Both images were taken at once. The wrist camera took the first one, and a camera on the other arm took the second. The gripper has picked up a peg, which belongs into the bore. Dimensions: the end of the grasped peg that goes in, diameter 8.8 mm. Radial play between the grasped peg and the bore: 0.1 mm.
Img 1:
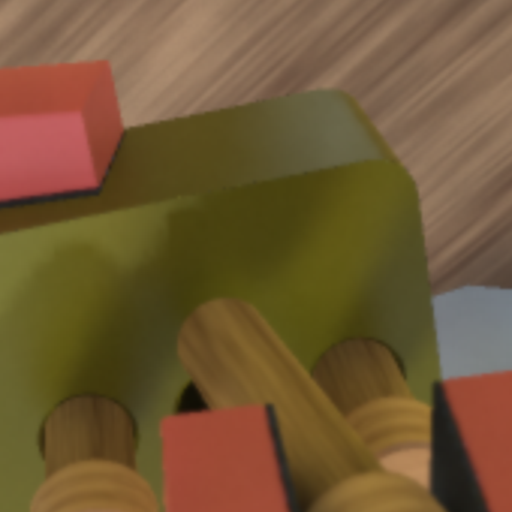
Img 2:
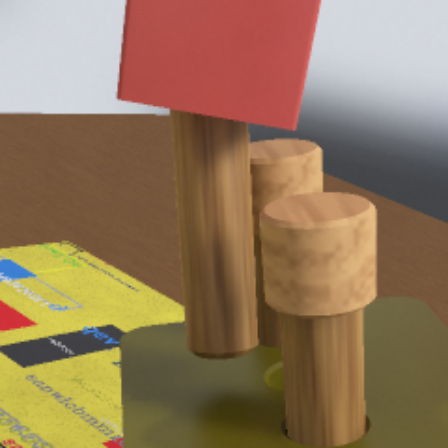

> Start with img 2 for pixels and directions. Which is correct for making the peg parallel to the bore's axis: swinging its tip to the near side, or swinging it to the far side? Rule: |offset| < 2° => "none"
far side
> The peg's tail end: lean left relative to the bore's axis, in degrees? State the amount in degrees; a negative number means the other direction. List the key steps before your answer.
Tip at (223, 352)
20 mm back along its center line: (213, 184)
If it were straight, that would be at (207, 189)
The difference has a component of 5.1 px right
At about 8.76 px/mm, that's 5.1 / 8.76 = 0.6 mm
Its tail end leans asin(0.6 / 20) = 2° that way, so its tip points left
So: -2
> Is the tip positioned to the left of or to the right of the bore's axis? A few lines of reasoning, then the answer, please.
Tip at (223, 352), bore at (303, 374)
Gap along the axis ≈ 3.9 mm
Pushed straight in, it lands at (225, 380)
Its miss has a component of 78.3 px left
Scale that way ≈ 8.01 px/mm
Offset = 78.3 / 8.01 = 9.8 mm
So: left
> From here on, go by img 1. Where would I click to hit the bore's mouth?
(223, 410)
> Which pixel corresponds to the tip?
(219, 336)
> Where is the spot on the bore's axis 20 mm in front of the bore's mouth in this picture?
(248, 509)
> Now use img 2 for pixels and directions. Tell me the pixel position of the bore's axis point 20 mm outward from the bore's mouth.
(295, 216)
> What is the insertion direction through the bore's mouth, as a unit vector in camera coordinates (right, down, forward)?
[0.07, 0.87, 0.49]
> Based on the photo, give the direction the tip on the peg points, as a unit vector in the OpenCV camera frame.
[0.04, 0.94, 0.33]
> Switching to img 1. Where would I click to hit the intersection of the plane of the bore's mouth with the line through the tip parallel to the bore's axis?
(214, 321)
